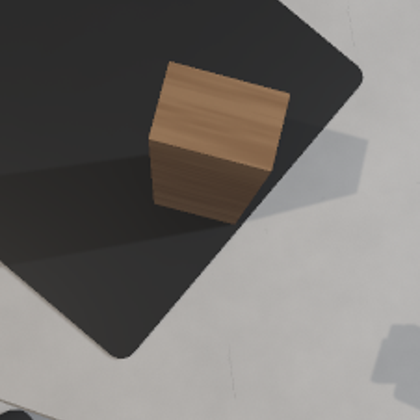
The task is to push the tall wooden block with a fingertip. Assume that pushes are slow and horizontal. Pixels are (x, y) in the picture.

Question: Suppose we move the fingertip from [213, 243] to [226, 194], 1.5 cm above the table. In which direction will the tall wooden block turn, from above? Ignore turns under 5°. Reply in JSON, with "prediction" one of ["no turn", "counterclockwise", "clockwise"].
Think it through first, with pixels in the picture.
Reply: In the picture, it goes mostly up.
The center of mass is at [208, 159]. Projected to the push's height, it's at [203, 180].
The push's line passes right of the center of mass.
Pushing up, right of the center of mass, turns it counterclockwise.
Answer: {"prediction": "counterclockwise"}
